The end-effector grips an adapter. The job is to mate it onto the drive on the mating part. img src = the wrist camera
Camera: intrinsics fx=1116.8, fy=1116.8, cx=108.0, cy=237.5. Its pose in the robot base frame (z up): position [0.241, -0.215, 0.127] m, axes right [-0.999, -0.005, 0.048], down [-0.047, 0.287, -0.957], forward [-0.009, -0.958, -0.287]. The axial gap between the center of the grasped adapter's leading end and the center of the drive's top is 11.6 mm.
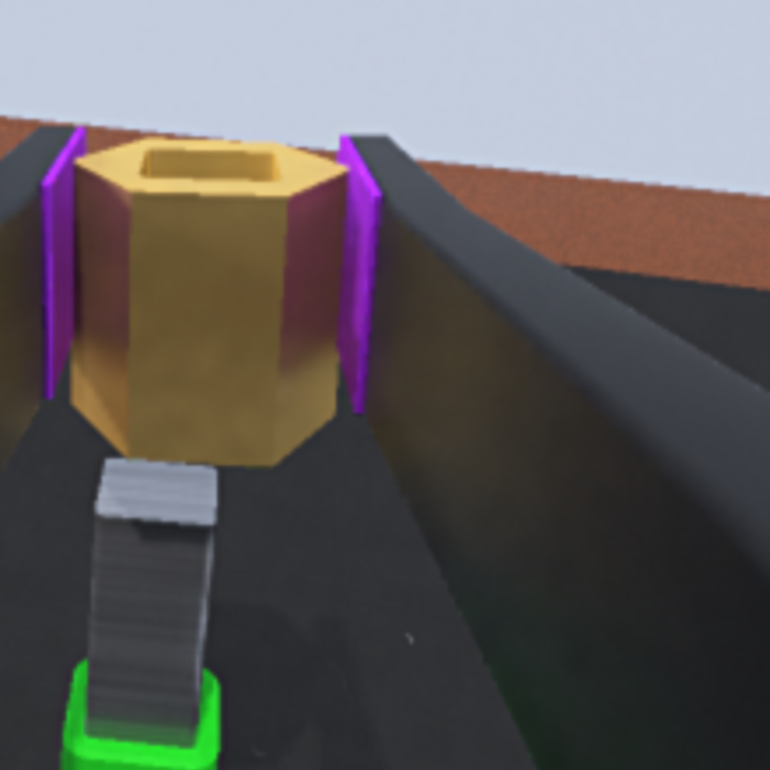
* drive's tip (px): [158, 489]
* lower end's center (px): [201, 411]
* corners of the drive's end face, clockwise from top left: [106, 457], [216, 467], [216, 525], [94, 514]
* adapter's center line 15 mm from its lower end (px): [206, 273]
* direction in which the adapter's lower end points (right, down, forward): [-0.01, 0.96, 0.28]
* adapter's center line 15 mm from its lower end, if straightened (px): [212, 273]
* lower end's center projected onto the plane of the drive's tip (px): [193, 511]
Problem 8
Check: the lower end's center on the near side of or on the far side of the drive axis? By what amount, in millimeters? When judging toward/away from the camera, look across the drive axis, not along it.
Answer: 3.8 mm to the near side
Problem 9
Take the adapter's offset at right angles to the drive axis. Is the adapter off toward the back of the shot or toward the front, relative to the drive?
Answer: Toward the front
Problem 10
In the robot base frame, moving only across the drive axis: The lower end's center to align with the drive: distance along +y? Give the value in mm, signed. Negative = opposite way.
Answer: -4.2
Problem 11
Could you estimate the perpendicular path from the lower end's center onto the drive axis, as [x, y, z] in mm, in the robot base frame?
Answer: [3.6, -4.2, 0.0]
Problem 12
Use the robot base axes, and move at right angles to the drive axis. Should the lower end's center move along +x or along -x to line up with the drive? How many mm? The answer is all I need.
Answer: 3.6 mm +x
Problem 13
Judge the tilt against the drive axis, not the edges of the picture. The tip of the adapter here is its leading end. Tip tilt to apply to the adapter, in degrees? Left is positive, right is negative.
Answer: +2°
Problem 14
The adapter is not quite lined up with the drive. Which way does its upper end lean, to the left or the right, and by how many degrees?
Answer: To the left, 2°
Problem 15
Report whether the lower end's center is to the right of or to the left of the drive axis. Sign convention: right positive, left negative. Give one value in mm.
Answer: +4.0
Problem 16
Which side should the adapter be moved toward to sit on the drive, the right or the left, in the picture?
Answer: left
